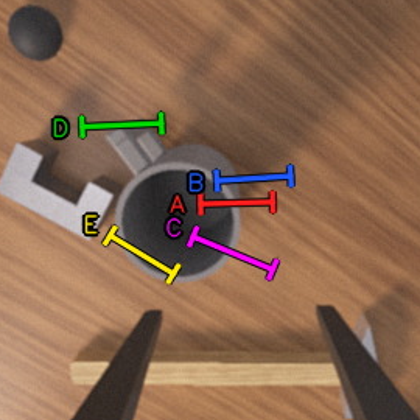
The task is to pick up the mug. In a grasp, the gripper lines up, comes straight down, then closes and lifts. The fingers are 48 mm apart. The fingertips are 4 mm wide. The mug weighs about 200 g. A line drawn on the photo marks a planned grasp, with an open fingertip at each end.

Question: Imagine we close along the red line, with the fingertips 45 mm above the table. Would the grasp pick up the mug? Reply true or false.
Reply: true
